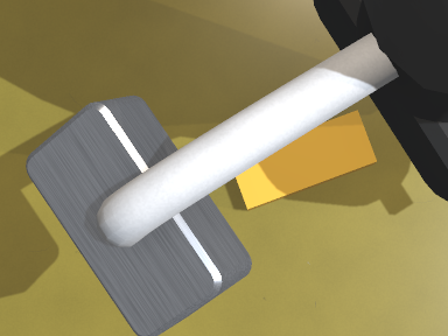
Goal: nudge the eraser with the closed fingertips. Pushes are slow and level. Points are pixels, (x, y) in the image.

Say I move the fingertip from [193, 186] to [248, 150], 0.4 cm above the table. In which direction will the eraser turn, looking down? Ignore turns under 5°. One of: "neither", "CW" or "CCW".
CW
